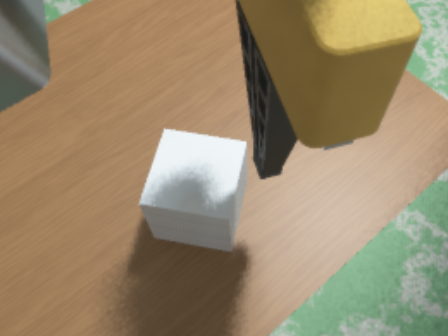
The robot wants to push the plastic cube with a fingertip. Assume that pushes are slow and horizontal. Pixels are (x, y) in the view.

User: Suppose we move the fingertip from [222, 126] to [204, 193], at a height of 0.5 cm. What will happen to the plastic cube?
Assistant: It slides along with almost no turn.
